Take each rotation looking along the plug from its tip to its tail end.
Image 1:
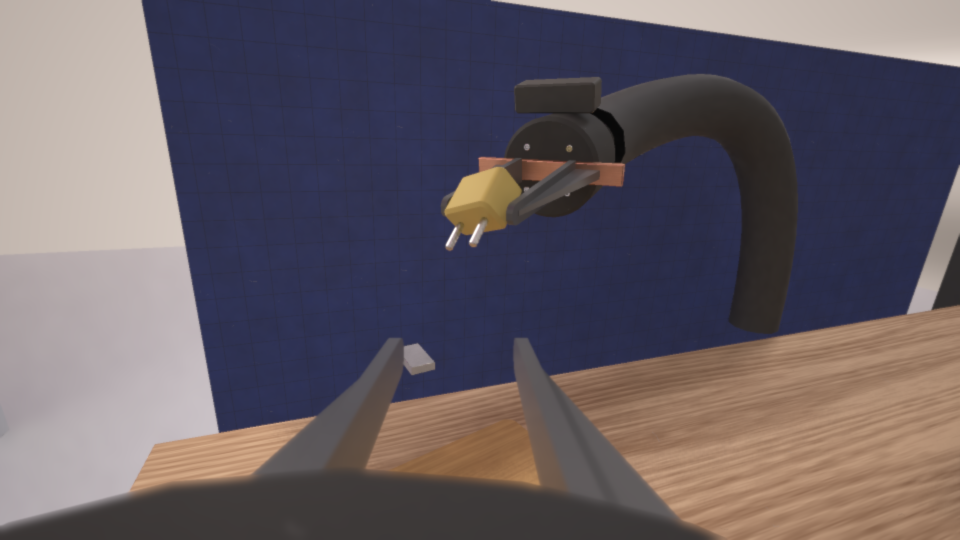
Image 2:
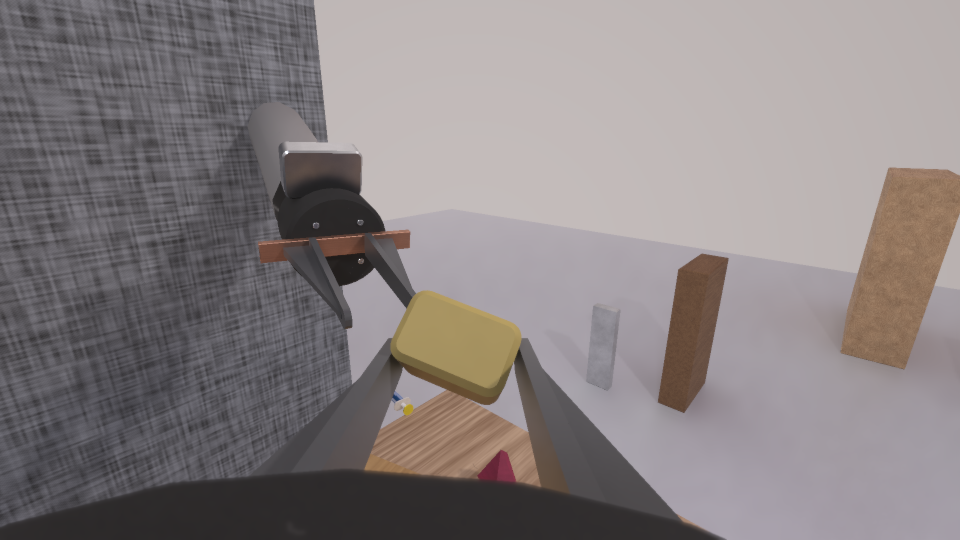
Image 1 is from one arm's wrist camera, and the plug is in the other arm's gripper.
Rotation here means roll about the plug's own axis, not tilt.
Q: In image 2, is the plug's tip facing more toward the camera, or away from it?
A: Away
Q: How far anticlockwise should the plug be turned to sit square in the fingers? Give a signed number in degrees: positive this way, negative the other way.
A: -22.1
